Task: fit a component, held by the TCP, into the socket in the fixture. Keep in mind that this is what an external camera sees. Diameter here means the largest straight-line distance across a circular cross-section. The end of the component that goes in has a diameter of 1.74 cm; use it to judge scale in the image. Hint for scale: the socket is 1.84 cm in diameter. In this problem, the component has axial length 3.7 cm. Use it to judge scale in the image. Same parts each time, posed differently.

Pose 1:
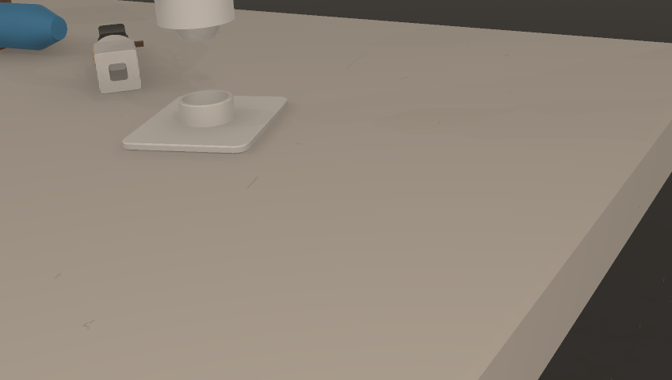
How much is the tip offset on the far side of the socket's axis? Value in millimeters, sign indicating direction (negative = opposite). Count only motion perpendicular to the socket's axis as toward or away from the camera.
0

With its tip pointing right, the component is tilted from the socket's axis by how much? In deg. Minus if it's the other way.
0.0

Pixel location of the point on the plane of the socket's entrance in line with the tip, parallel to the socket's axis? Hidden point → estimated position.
(205,97)

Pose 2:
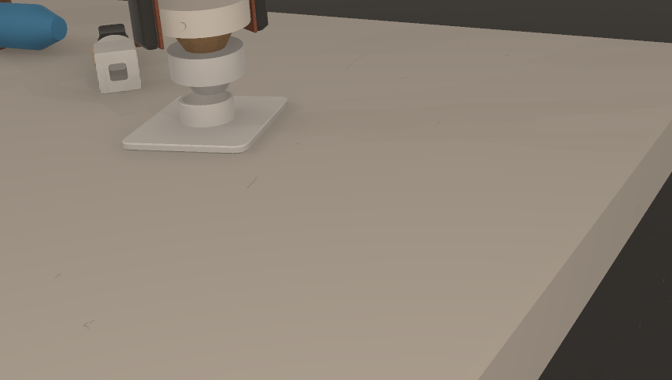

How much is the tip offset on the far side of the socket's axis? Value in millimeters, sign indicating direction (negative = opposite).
+1

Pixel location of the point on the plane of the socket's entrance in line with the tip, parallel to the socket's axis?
(211,96)

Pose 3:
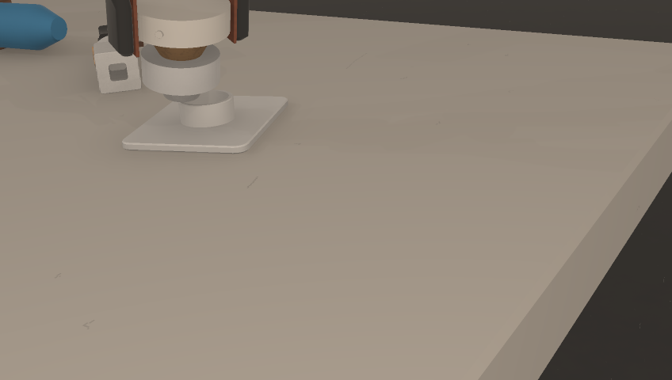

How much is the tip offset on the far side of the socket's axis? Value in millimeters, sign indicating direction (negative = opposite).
-5

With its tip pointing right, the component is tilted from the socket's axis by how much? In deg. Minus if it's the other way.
-5.6

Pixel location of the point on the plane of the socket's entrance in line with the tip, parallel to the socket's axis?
(182,103)

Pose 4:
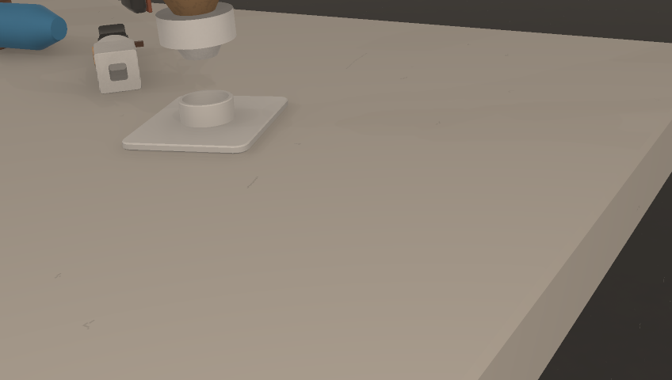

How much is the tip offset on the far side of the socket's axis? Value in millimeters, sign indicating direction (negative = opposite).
0

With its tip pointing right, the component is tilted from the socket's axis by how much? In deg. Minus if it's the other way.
+1.1

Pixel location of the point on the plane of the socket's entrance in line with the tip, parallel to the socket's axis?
(205,97)

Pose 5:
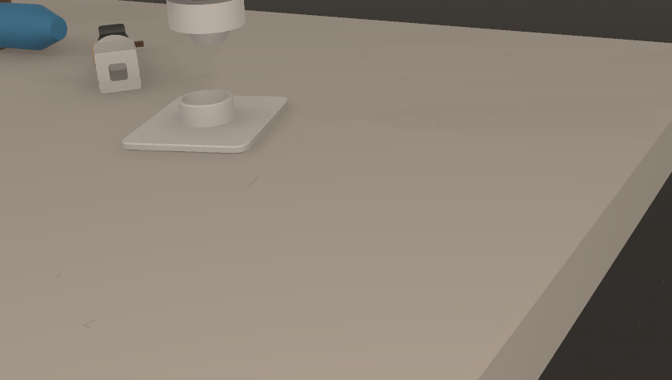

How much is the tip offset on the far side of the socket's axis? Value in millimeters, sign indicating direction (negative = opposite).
+4

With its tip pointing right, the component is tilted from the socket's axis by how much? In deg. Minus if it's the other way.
-1.1

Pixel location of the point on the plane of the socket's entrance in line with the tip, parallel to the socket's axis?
(215,93)

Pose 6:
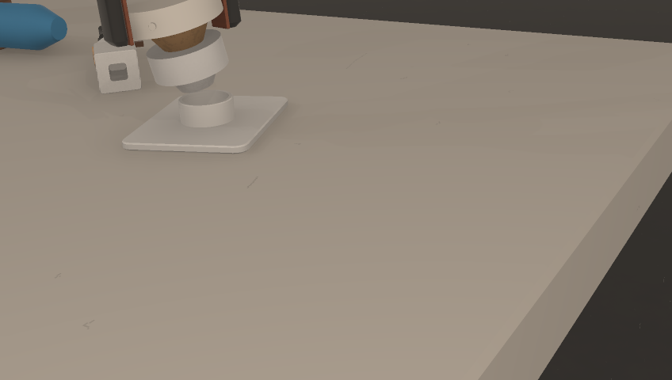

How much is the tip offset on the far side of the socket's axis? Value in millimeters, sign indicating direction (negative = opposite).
-2

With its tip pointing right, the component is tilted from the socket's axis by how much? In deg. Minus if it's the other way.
+10.5

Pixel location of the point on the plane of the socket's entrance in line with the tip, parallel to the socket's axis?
(198,99)

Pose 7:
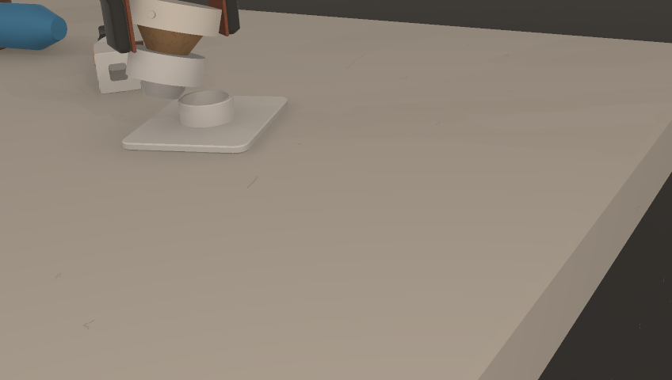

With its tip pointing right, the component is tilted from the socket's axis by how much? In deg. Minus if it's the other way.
-15.1

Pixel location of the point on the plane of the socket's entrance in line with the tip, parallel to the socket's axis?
(162,100)

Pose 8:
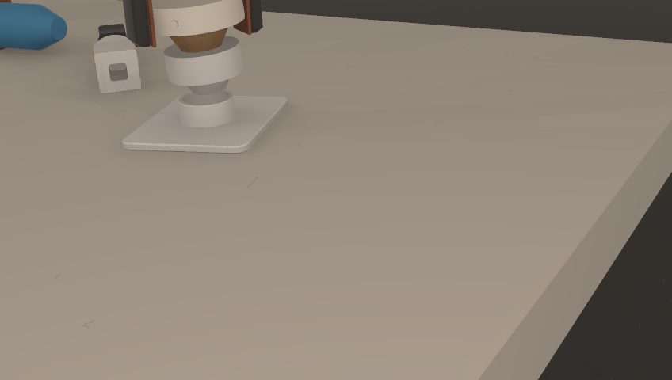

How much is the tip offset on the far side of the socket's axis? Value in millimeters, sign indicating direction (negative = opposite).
+1

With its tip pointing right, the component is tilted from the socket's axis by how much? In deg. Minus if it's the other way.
+3.4

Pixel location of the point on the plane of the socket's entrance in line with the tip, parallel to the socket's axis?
(210,96)
